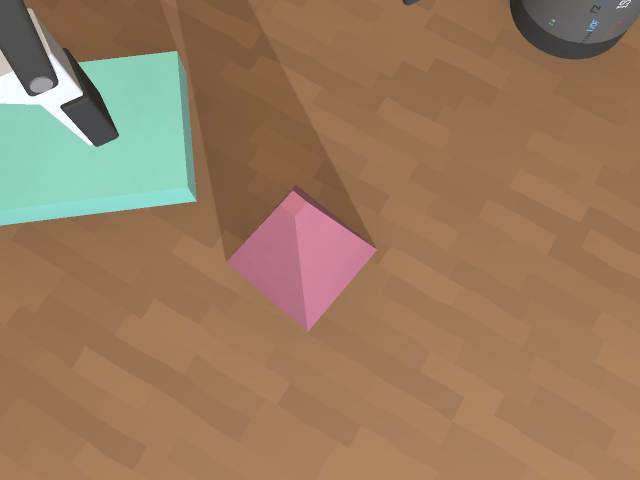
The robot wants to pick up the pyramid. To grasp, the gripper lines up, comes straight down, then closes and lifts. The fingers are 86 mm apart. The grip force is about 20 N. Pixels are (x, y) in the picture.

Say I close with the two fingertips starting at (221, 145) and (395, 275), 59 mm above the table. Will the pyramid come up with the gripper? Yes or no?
Yes
